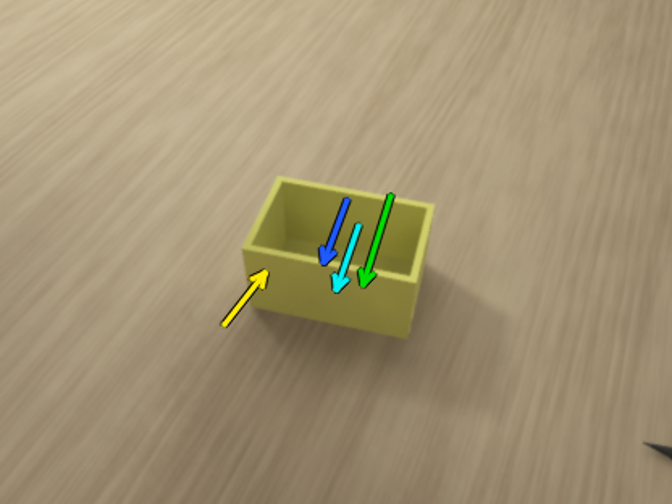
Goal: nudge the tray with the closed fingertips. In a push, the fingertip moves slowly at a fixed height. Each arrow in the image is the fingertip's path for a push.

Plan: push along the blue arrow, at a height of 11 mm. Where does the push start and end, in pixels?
From (347, 200) to (323, 262)

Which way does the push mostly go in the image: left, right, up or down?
down

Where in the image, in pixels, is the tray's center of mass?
(341, 261)

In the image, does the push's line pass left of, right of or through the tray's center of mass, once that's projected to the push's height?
Left of it

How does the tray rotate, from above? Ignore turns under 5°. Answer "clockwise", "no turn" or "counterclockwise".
counterclockwise
